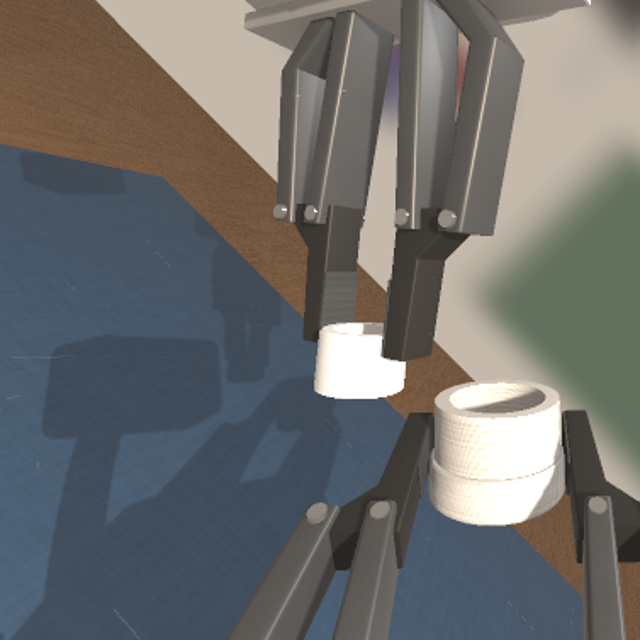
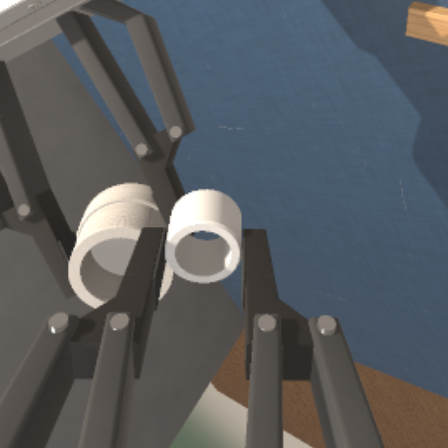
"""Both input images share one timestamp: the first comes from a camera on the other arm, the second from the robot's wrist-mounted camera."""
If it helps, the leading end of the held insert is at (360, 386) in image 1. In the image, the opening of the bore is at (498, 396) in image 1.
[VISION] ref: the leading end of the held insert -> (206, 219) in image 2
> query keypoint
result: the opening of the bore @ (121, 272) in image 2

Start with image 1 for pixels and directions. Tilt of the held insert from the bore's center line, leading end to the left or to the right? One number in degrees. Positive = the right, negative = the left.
-5

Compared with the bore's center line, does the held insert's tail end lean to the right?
yes

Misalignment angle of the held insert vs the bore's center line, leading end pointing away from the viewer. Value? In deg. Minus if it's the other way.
0

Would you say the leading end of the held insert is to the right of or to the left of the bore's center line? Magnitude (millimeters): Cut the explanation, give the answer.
left, 41.2 mm

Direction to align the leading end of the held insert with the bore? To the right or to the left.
right
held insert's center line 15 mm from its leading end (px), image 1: (365, 335)
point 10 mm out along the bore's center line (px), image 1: (498, 364)
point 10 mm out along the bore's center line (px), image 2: (116, 292)
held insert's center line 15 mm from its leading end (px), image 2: (203, 249)
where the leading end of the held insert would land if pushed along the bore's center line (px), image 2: (206, 210)
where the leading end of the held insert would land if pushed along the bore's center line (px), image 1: (359, 405)

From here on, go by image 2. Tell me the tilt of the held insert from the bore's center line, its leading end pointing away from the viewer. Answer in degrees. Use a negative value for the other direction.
-4

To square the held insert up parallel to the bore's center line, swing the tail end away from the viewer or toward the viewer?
toward
